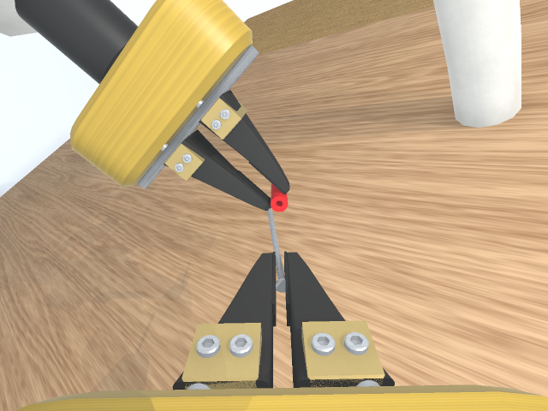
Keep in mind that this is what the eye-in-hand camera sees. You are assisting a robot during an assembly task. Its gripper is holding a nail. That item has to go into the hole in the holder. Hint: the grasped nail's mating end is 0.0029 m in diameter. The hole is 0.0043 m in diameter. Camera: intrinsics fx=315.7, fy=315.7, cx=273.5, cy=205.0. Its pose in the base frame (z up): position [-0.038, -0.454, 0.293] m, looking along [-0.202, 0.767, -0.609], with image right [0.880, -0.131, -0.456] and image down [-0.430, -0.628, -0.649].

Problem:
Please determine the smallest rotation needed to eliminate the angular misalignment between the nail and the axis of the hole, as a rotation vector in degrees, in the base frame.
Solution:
[-3, -1, -4]
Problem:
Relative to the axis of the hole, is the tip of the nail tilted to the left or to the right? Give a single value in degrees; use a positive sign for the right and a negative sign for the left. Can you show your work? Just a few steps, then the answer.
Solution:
Tip at x=269, y=208
50 mm back along its center line: x=277, y=255
If it were straight, that would be at x=267, y=255
The difference has a component of 9.9 px to the right
At about 2.18 px/mm, that's 9.9 / 2.18 = 4.5 mm
Its tail end leans asin(4.5 / 50) = 5° that way, so its tip points to the left
Answer: -5
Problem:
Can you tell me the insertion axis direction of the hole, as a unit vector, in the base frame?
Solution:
[0.00, 0.96, -0.28]
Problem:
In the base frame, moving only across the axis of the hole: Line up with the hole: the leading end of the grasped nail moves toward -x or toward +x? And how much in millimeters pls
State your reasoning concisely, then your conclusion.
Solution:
Move to the right ≈ 6.3 mm, along [0.88, -0.13, -0.46]
Move further from the camera ≈ 7.1 mm, along [-0.48, -0.25, -0.84]
x: 6.3 × 0.88 + 7.1 × -0.48 = 2.1 mm
Answer: +x, 2.1 mm
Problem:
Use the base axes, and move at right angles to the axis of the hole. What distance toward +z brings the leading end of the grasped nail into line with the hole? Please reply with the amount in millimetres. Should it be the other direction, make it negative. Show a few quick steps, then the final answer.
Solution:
Move to the right ≈ 6.3 mm, along [0.88, -0.13, -0.46]
Move further from the camera ≈ 7.1 mm, along [-0.48, -0.25, -0.84]
z: 6.3 × -0.46 + 7.1 × -0.84 = -8.9 mm
Answer: -8.9
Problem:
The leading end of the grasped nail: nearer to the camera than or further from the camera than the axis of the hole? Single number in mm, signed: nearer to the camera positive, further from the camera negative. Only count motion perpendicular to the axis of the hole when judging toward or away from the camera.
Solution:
7.1
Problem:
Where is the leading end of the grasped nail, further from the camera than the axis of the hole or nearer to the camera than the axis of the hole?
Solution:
nearer
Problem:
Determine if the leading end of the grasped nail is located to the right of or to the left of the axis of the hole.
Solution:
left
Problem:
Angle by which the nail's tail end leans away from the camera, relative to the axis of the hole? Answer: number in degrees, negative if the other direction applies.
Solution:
0
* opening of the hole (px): x=279, y=204
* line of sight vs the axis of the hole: 25°
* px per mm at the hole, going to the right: 1.5
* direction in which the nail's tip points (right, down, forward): [-0.09, -0.42, 0.90]
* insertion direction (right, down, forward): [0.00, -0.42, 0.91]
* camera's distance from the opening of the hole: 21.3 cm
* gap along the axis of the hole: 21.9 mm
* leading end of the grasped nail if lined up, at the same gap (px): x=279, y=219
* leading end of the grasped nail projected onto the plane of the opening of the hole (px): x=269, y=194
